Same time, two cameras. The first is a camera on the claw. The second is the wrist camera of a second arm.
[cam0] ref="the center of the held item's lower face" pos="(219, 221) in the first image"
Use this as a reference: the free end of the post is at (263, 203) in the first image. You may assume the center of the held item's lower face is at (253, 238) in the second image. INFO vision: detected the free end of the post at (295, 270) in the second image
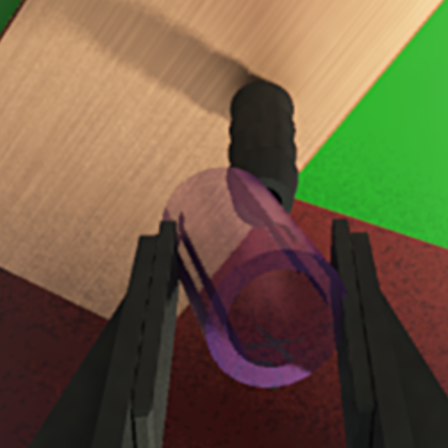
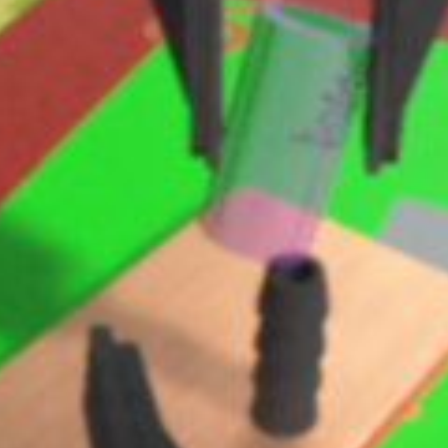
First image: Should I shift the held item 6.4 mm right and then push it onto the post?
No. Swing the held item's back end 13° left and 15° to the far side, pivoting on its leading end. Then make that move, and slide it straight on.
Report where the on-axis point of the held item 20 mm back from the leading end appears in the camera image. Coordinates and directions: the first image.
(251, 275)
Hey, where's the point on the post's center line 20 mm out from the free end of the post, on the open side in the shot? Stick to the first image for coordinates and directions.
(264, 288)
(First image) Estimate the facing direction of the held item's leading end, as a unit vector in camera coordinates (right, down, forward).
[-0.32, -0.23, 0.92]
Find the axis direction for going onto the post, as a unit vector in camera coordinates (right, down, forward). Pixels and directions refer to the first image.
[-0.07, -0.48, 0.88]
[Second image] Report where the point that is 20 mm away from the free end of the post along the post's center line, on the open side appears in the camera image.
(302, 156)
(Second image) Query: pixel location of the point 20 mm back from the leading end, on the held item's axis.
(292, 109)
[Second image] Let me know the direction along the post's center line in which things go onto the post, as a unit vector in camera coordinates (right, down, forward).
[0.08, 0.81, 0.58]
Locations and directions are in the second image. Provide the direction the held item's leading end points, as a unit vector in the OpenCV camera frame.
[-0.20, 0.90, 0.39]
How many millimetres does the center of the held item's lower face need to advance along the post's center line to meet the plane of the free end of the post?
5.4 mm
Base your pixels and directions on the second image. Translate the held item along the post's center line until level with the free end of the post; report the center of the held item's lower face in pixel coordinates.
(252, 267)
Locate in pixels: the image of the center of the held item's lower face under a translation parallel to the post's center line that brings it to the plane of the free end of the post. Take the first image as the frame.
(220, 201)
